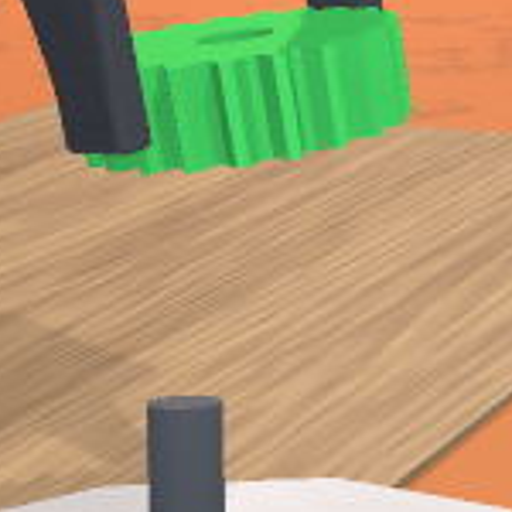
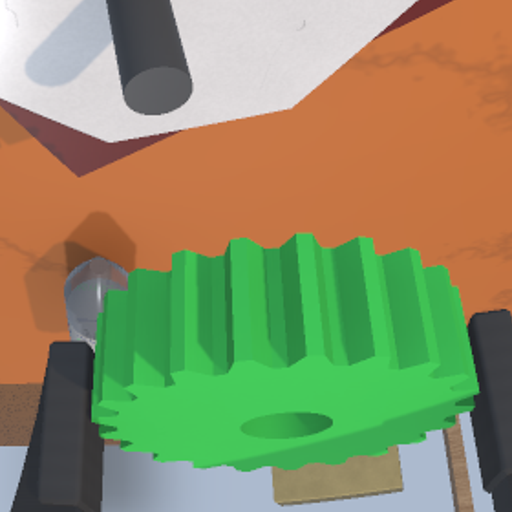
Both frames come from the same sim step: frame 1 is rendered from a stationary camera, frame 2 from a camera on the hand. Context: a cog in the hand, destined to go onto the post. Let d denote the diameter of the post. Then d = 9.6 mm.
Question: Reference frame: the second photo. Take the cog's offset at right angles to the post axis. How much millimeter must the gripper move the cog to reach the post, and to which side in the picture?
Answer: 6.8 mm to the left
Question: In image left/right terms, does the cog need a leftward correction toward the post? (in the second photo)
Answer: Yes
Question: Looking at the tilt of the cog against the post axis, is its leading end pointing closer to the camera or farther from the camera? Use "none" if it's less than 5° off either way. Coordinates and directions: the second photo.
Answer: none
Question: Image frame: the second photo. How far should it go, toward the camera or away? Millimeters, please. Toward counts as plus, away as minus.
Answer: +5.9 mm
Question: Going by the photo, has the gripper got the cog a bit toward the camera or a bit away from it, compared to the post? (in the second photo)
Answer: A bit away from the camera, 5.9 mm.
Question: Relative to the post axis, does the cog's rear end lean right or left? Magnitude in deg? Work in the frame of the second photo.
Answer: left, 12°
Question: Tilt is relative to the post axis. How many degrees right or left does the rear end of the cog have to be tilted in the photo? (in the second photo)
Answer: 12° right.
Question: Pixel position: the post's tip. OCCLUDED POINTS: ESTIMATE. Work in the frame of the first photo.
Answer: [184, 402]
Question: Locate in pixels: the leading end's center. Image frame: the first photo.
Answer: [251, 133]
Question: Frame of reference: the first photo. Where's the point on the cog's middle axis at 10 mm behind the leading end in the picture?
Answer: [237, 56]
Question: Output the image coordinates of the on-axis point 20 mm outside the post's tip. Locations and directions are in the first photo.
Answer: [181, 248]
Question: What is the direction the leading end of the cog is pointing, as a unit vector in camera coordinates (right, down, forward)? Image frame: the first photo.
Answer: [0.10, 0.95, 0.29]
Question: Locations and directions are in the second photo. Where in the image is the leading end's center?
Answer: [279, 324]
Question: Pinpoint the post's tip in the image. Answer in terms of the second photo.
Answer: [158, 92]
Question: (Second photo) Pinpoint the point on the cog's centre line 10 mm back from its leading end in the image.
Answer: [285, 404]
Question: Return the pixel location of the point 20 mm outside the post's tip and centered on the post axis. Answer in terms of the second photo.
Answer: [187, 213]
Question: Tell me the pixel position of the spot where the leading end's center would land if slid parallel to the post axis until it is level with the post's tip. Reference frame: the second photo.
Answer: [213, 106]
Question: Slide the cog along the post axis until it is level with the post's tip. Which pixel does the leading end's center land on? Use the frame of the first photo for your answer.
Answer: [255, 397]
